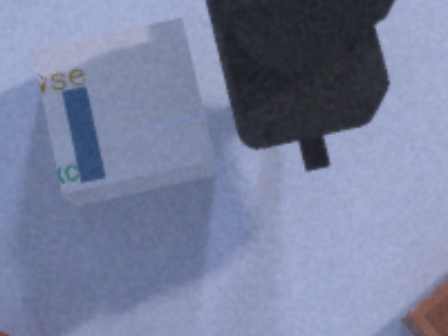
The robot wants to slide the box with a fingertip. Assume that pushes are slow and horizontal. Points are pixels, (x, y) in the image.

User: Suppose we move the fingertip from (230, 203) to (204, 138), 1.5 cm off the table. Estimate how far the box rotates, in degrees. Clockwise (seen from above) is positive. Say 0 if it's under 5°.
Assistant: -20
